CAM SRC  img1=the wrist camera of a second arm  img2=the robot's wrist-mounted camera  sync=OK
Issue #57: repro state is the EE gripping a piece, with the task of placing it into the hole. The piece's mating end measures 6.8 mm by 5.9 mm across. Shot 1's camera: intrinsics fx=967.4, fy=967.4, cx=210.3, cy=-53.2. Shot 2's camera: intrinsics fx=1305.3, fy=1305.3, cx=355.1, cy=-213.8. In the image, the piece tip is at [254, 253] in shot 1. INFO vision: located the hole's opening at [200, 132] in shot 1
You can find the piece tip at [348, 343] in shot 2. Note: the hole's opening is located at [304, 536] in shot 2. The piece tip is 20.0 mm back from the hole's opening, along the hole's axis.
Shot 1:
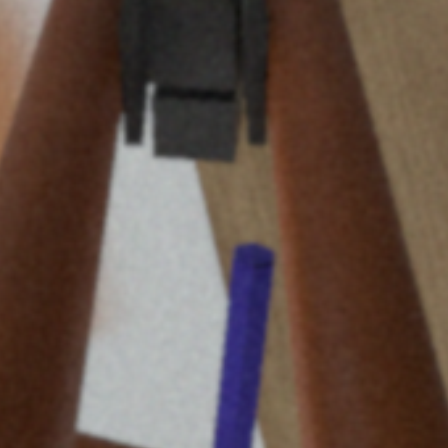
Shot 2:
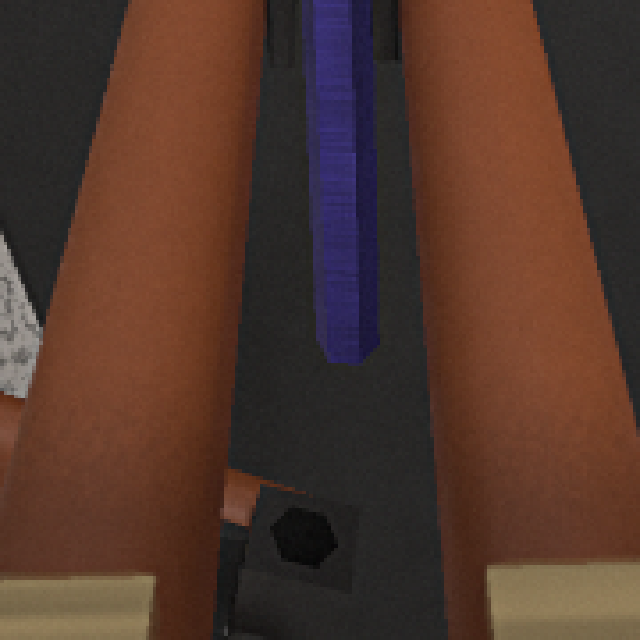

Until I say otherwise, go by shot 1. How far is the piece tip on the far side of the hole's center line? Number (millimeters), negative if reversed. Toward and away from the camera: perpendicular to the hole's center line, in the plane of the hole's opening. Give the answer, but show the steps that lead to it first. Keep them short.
Shot 1: leading end at [254, 253], hole at [200, 132]
Shot 2: leading end at [348, 343], hole at [304, 536]
Let g be the gap along the axis, d the offset away from shot 1's camera, and s the offset to the right in shot 1
s ≈ 7.3 mm
In shot 1 it looks 16.6 mm out along the axis: 0.8 g - 0.6 d + 0.02 s = 16.6
In shot 2 it looks -0.6 mm across the axis (right is positive): 1.0 d + 0.03 s = -0.6
Solving: g = 20.0 mm, d = -0.8 mm
=> -0.8

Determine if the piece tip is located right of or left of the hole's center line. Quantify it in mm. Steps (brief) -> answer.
Leading end at [254, 253], hole at [200, 132]
Gap along the axis ≈ 20.0 mm
Pushed straight in, it lands at [255, 136]
Its miss has a component of 55.7 px right
Scale that way ≈ 7.65 px/mm
Offset = 55.7 / 7.65 = 7.3 mm
=> 7.3 mm right

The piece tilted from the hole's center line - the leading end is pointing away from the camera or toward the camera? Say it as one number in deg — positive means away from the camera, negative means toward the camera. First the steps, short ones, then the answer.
Leading end at [254, 253]
30 mm back along its center line: [234, 433]
If it were straight, that would be at [252, 401]
The difference has a component of 35.5 px toward the camera
At about 5.85 px/mm, that's 35.5 / 5.85 = 6.1 mm
Its back end leans asin(6.1 / 30) = 12° that way, so its leading end points away from the camera
=> 12

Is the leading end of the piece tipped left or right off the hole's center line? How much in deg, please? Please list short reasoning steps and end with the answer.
Leading end at [254, 253]
30 mm back along its center line: [234, 433]
If it were straight, that would be at [252, 401]
The difference has a component of 19.7 px left
At about 6.66 px/mm, that's 19.7 / 6.66 = 3.0 mm
Its back end leans asin(3.0 / 30) = 6° that way, so its leading end points right
=> 6 deg right
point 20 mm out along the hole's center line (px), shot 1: [202, 248]
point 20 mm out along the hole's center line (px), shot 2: [340, 396]
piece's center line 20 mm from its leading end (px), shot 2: [343, 197]
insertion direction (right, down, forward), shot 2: [-0.20, 0.92, 0.35]
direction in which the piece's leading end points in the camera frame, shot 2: [0.02, 0.91, 0.41]
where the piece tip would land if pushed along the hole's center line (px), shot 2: [313, 479]

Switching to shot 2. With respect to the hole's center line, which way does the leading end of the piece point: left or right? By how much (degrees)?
12 deg right

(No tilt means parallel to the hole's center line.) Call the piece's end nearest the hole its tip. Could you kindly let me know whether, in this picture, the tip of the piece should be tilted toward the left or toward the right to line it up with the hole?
The tip should be tilted toward the left.

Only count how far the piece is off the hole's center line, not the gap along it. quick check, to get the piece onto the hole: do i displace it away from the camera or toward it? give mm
toward the camera, 7.3 mm

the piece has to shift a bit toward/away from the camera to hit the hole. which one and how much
toward, 7.3 mm
